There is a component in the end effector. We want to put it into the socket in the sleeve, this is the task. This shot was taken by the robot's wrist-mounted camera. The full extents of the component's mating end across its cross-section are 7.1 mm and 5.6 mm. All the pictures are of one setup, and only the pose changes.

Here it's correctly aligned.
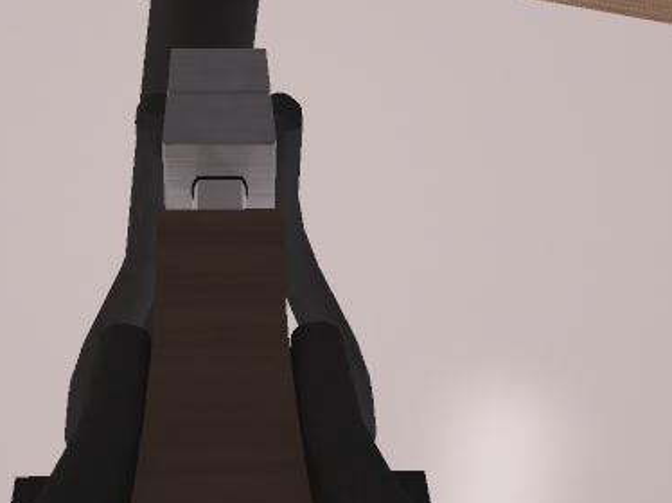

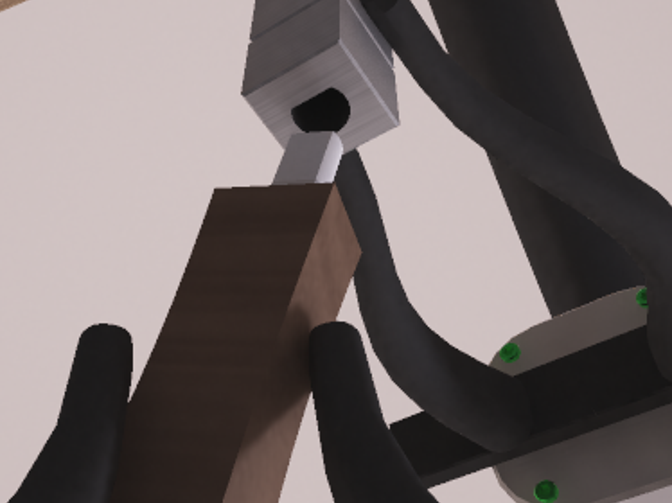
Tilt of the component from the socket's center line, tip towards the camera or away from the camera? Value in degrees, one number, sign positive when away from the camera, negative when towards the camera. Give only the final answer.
-11.0
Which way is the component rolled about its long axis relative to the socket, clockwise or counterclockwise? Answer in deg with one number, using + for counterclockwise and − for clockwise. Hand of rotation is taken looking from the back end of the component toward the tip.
-16.3
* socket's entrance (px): (320, 111)
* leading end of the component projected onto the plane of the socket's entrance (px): (317, 125)
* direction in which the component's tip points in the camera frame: [0.29, -0.72, 0.63]

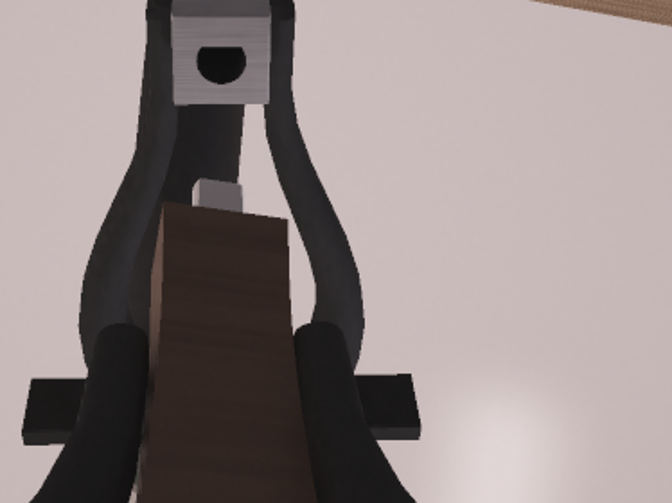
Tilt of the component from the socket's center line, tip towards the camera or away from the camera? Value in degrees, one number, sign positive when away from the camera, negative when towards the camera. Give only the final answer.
0.0
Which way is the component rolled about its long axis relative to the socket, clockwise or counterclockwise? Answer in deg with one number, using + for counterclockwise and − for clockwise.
-10.0
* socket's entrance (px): (221, 61)
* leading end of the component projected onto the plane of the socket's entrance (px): (217, 108)
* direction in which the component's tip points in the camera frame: [-0.03, -0.53, 0.85]

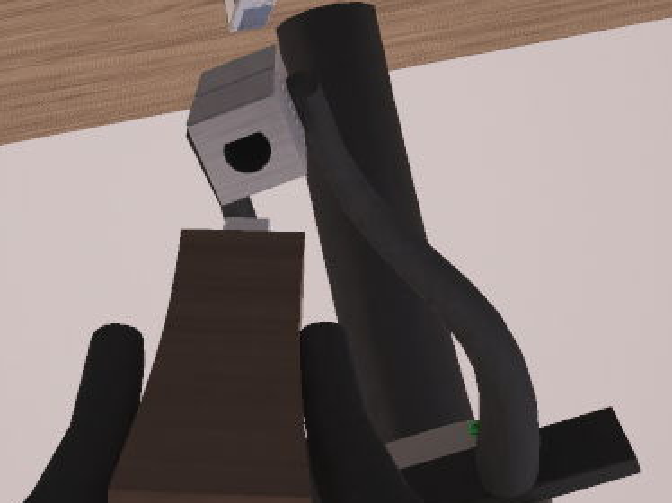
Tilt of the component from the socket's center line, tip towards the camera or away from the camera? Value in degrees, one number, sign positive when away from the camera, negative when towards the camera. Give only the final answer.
+1.5
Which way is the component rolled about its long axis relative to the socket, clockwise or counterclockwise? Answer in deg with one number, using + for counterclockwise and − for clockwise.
-22.7
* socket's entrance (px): (247, 150)
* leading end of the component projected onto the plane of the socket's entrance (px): (253, 167)
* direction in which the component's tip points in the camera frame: [0.04, -0.38, 0.93]

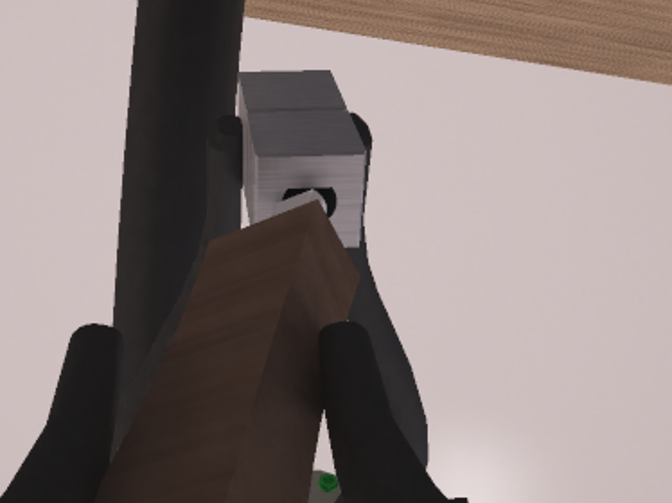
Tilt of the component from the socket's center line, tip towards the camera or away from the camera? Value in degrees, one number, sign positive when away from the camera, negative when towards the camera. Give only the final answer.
+4.5
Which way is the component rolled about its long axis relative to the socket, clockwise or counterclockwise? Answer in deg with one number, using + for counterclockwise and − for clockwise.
+29.2
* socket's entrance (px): (309, 203)
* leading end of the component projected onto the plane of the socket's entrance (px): (300, 202)
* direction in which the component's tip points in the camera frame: [0.20, -0.47, 0.86]

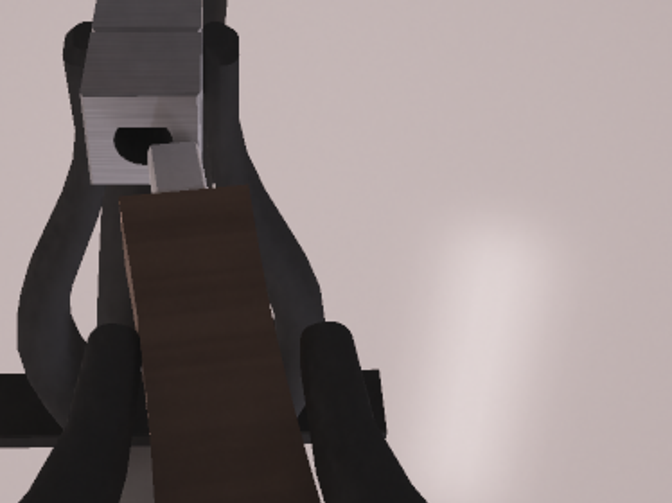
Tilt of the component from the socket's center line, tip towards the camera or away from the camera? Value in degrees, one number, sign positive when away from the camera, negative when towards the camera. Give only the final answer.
-0.7
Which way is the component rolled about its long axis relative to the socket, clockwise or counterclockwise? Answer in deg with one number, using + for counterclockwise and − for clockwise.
0.0
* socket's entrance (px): (143, 141)
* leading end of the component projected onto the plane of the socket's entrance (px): (173, 151)
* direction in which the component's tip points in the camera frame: [-0.16, -0.68, 0.71]

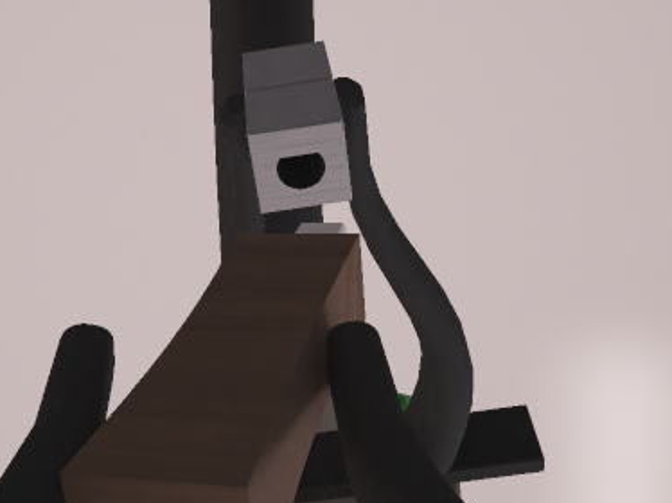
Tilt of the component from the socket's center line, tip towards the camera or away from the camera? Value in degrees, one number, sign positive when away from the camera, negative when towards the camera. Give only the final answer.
+13.5
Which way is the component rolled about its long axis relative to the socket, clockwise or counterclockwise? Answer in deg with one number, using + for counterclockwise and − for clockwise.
-1.4
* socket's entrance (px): (301, 168)
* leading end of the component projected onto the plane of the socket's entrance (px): (309, 155)
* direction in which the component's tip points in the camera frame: [0.26, -0.36, 0.90]

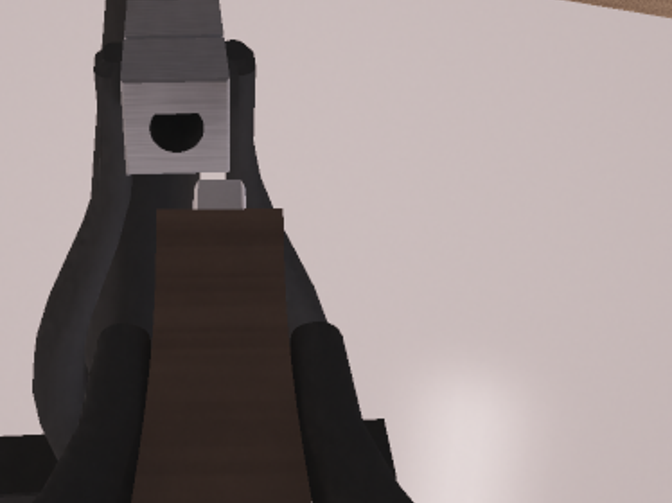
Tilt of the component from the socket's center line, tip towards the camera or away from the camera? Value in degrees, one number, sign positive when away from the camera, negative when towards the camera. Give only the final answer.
+0.4
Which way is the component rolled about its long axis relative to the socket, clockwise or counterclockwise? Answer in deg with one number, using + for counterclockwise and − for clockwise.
0.0
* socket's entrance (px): (176, 128)
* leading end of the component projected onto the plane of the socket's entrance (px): (216, 155)
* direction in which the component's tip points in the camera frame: [-0.03, -0.54, 0.84]
